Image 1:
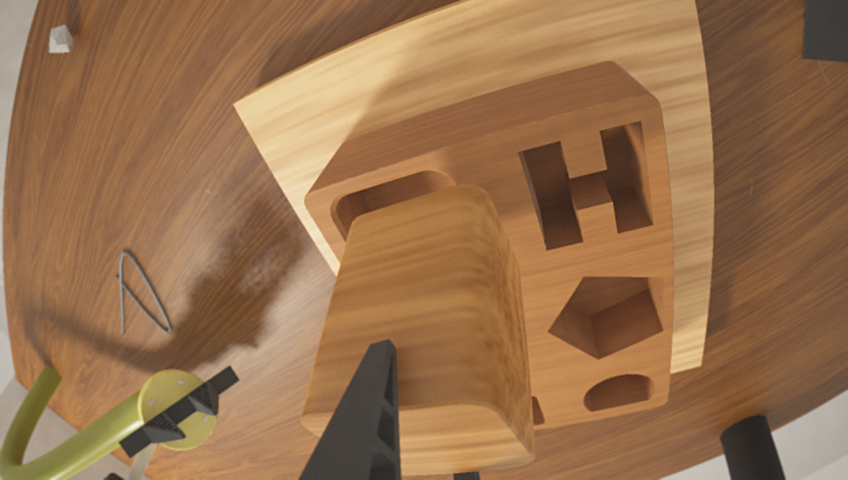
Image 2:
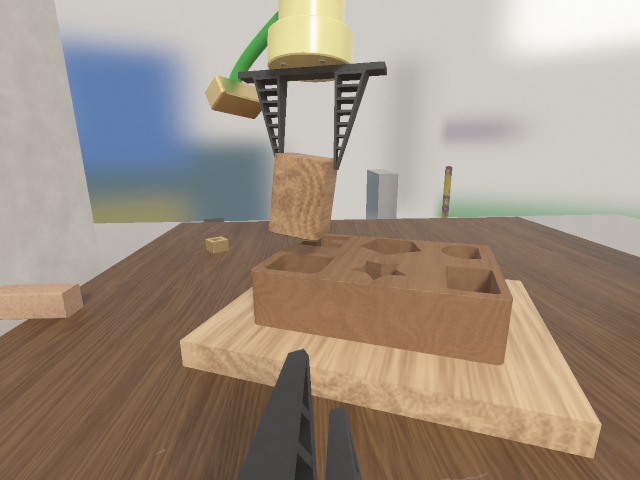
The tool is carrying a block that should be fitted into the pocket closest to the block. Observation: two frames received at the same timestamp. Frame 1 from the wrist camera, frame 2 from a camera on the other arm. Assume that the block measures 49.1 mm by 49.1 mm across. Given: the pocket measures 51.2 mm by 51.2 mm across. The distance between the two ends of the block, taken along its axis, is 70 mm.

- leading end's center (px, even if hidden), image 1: [438, 250]
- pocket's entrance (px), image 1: [407, 236]
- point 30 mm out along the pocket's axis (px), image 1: [394, 285]
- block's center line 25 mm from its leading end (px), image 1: [434, 308]
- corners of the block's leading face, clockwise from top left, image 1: [344, 220], [480, 178], [522, 277], [406, 304]
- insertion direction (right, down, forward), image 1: [0.12, -0.60, 0.79]
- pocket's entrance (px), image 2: [299, 261]
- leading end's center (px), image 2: [300, 230]
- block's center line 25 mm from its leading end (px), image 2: [302, 205]
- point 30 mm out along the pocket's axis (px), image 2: [298, 229]
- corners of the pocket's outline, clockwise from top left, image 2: [261, 267], [285, 251], [334, 255], [316, 273]
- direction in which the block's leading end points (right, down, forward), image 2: [-0.12, 0.95, 0.29]
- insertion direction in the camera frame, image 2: [0.01, 0.97, 0.26]
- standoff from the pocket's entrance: 24.6 mm
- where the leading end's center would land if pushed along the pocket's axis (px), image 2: [300, 254]
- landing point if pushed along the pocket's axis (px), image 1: [444, 212]
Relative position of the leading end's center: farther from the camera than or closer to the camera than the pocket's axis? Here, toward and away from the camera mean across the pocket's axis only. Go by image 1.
closer
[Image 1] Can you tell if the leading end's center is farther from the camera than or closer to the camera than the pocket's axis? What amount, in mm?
15.8 mm closer
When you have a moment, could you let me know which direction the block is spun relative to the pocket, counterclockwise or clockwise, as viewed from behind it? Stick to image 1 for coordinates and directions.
Counterclockwise
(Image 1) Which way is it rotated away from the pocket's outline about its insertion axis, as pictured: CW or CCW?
CCW
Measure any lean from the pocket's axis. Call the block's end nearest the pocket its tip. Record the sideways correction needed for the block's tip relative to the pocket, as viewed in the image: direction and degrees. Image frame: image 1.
Right, 4°
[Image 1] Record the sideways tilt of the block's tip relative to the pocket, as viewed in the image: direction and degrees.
Left, 4°
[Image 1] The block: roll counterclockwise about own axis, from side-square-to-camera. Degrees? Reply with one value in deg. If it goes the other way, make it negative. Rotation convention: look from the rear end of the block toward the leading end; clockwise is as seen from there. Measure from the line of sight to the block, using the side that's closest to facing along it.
+26
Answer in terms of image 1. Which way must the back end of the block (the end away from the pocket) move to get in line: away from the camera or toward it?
Toward it
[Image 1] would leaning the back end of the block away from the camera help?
no
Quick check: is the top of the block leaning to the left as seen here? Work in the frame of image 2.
No.
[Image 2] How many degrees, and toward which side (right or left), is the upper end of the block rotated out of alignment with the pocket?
7° to the right
